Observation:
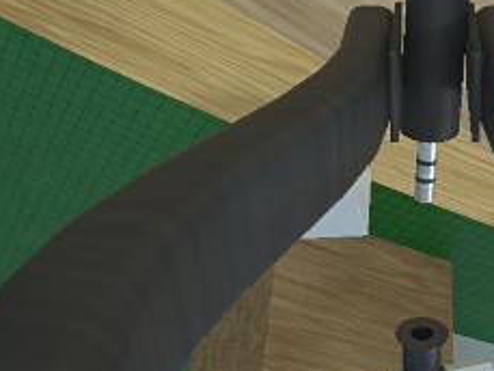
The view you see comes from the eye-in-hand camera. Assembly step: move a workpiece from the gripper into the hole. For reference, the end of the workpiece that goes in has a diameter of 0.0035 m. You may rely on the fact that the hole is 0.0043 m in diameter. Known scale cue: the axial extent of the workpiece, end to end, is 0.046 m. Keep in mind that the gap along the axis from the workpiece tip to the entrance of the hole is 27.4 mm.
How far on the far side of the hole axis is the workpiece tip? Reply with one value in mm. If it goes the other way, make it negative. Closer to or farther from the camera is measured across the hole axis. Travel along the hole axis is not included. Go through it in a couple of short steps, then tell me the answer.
Tip at (424, 199), hole at (422, 333)
Gap along the axis ≈ 27.4 mm
Pushed straight in, it lands at (422, 320)
Its miss has a component of 12.6 px further from the camera
Scale that way ≈ 3.28 px/mm
Offset = 12.6 / 3.28 = 3.8 mm
So: 3.8
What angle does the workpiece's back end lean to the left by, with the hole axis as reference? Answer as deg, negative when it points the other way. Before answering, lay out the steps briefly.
Tip at (424, 199)
30 mm back along its center line: (435, 40)
If it were straight, that would be at (426, 39)
The difference has a component of 8.8 px to the right
At about 6.21 px/mm, that's 8.8 / 6.21 = 1.4 mm
Its back end leans asin(1.4 / 30) = 3° that way, so its tip points to the left
So: -3
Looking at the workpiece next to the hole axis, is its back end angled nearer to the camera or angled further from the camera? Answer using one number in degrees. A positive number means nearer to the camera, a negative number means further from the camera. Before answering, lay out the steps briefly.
Tip at (424, 199)
30 mm back along its center line: (435, 40)
If it were straight, that would be at (426, 39)
The difference has a component of 0.9 px nearer to the camera
At about 2.13 px/mm, that's 0.9 / 2.13 = 0.4 mm
Its back end leans asin(0.4 / 30) = 1° that way, so its tip points further from the camera
So: 1
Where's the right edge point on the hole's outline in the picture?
(433, 333)
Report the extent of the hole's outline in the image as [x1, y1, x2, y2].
[410, 326, 433, 340]
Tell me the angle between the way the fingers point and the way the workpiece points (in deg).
89 deg
